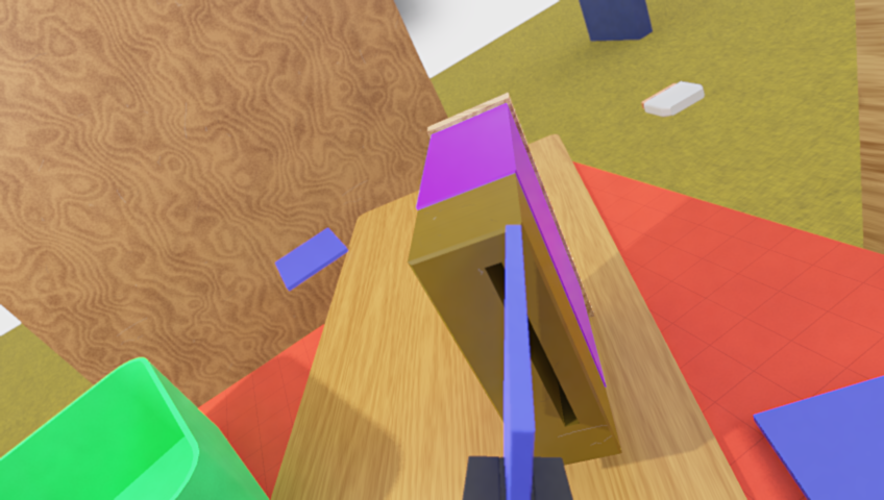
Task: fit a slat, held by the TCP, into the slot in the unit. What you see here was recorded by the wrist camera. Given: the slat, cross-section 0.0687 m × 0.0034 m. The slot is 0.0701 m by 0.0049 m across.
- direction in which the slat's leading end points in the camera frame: [0.10, -0.52, 0.85]
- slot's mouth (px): (537, 353)
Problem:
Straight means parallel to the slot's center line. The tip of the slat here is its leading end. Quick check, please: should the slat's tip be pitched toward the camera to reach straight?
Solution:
Yes
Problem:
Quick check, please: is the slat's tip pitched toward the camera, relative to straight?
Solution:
No
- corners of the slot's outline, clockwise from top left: (484, 267), (501, 262), (579, 423), (565, 426)
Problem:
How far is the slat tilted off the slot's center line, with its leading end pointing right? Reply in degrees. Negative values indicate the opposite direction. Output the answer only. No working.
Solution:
2
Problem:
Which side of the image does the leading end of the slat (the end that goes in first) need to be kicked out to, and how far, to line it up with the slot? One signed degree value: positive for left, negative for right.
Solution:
2°
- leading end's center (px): (511, 332)
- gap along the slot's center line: 4 mm
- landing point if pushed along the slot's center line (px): (510, 323)
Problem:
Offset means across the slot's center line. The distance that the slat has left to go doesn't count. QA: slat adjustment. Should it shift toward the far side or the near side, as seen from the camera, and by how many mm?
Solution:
Far side, 13 mm
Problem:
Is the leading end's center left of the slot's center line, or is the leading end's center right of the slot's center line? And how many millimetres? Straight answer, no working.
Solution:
left, 7 mm
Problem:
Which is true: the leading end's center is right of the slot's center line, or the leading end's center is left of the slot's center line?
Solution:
left
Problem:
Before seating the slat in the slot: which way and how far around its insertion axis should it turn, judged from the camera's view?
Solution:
counterclockwise 22°
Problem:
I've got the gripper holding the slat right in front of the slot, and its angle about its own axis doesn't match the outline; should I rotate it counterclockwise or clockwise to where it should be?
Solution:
Rotate it 22° counterclockwise.
